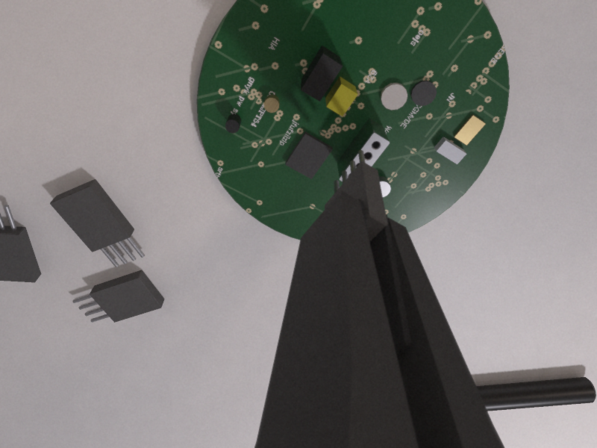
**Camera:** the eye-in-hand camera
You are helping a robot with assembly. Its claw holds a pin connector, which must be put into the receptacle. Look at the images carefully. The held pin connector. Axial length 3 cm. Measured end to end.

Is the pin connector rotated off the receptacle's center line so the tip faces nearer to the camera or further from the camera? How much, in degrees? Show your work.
If it were straight, the pin connector would be seen about 27° from end-on
It's seen about 31° from end-on
Its tail end leans 31 - 27 = 4° further from the camera, so its tip points nearer to the camera
Final answer: 4° nearer
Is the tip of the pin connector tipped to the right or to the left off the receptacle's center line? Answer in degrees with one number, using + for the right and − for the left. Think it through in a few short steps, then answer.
Tip at (348, 167)
10 mm back along its center line: (350, 189)
If it were straight, that would be at (352, 187)
The difference has a component of 2.3 px to the left
At about 4.27 px/mm, that's 2.3 / 4.27 = 0.5 mm
Its tail end leans asin(0.5 / 10) = 3° that way, so its tip points to the right
Final answer: +3
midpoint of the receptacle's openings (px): (363, 161)
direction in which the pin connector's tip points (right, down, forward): [0.04, -0.62, 0.78]
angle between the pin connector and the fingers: 0°
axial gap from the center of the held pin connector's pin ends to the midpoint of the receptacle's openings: 3.3 mm
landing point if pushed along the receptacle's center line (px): (347, 162)
